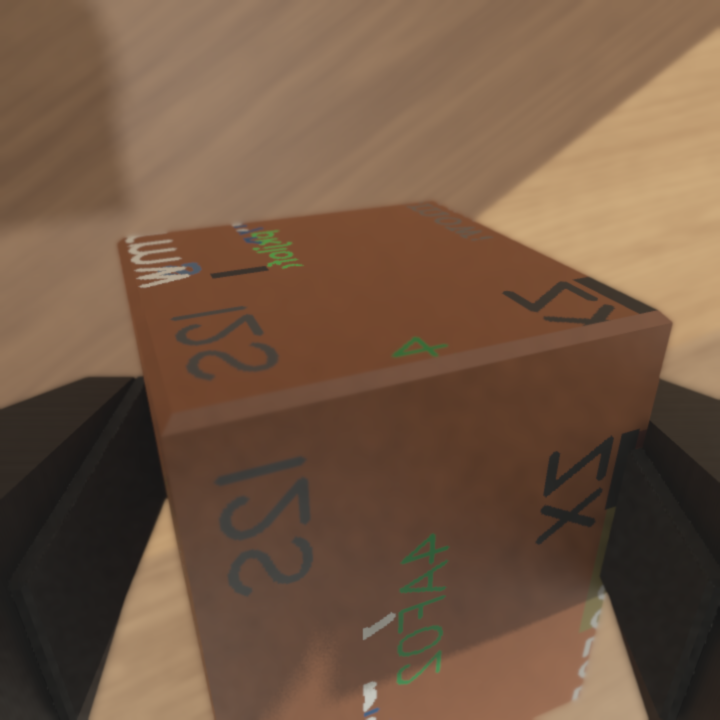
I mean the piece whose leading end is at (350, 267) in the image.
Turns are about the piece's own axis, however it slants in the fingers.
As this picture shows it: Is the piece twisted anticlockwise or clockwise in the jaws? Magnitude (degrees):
Anticlockwise, 23 deg
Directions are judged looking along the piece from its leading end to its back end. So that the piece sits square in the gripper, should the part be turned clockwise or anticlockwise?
Clockwise
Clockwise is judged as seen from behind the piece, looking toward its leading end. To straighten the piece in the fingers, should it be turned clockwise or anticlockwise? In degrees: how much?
Anticlockwise, 23 deg
